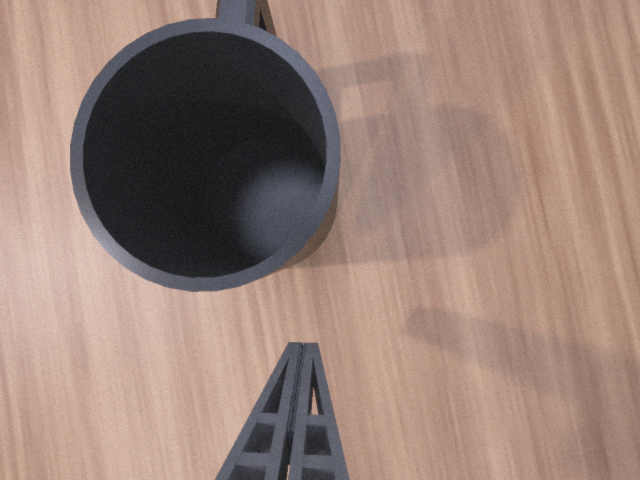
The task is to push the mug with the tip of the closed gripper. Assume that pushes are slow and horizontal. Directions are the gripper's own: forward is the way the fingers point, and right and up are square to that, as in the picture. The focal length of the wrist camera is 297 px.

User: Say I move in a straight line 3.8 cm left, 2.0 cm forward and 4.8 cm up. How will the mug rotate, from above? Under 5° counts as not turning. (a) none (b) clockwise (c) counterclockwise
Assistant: b

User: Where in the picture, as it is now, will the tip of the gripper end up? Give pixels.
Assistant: (199, 208)

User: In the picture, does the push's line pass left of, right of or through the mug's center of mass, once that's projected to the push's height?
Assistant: Left of it

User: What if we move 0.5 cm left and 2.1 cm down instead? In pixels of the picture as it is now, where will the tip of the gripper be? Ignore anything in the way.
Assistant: (291, 402)

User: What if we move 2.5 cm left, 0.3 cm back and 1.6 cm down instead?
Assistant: (234, 397)
